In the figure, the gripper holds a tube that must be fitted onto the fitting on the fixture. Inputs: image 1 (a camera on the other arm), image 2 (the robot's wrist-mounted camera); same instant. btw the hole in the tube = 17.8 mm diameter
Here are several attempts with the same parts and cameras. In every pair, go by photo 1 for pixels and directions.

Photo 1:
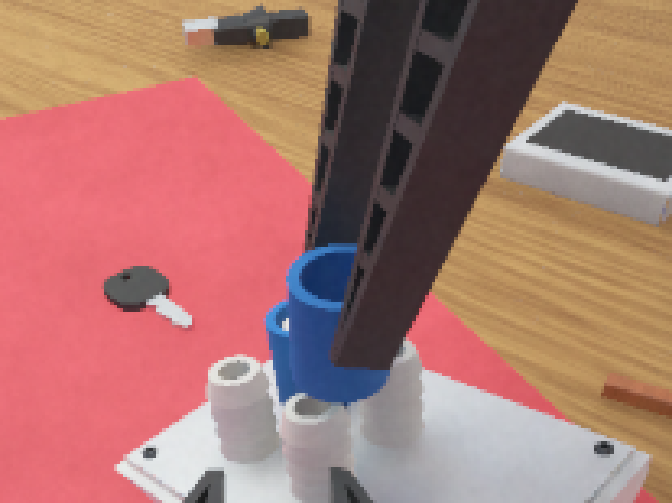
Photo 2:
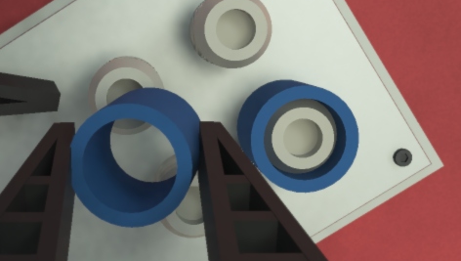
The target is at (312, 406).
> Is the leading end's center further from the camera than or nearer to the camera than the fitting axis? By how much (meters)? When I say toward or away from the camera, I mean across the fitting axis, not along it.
0.007 m further
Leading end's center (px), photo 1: (340, 370)
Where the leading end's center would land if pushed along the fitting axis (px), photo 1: (342, 385)

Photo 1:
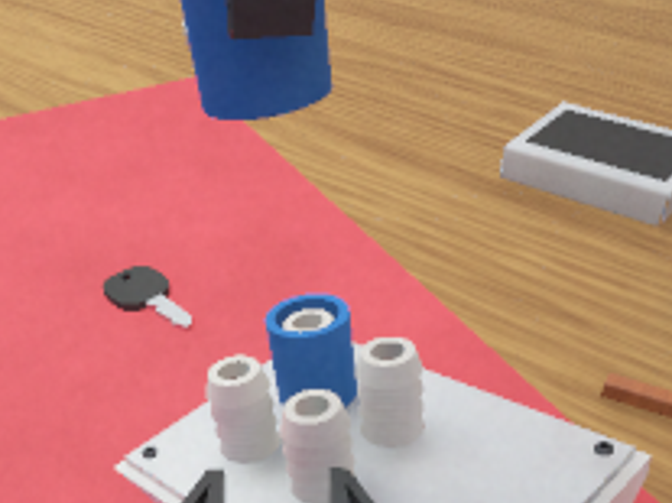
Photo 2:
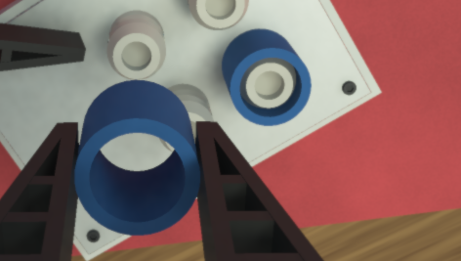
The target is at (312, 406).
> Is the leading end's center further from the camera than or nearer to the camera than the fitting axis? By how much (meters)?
0.000 m
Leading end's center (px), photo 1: (267, 98)
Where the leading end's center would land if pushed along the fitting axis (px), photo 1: (312, 406)

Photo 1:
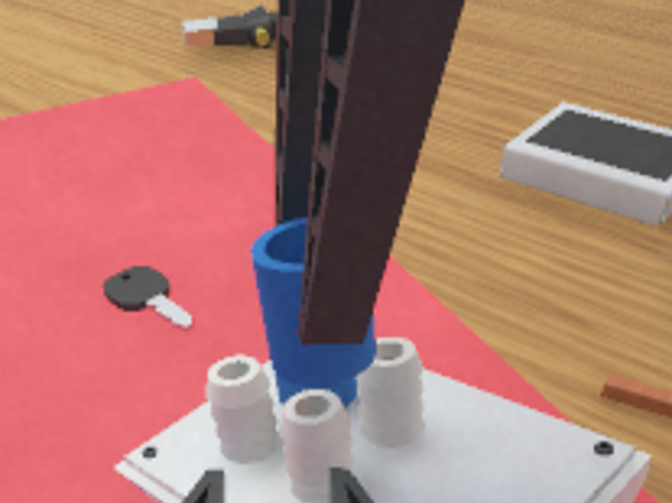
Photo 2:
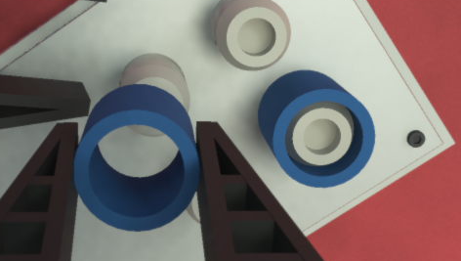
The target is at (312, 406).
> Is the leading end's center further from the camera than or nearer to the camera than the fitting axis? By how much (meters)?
0.003 m nearer
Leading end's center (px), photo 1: (323, 355)
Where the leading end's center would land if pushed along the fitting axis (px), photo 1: (330, 411)

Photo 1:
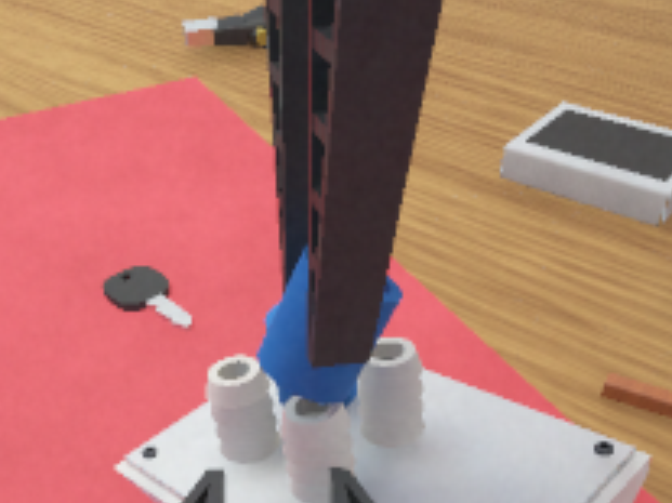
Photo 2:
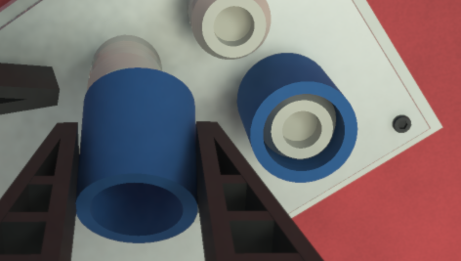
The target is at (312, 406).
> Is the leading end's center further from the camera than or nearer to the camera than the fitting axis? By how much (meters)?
0.003 m further
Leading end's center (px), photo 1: (302, 373)
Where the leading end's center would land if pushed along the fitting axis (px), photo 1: (306, 399)
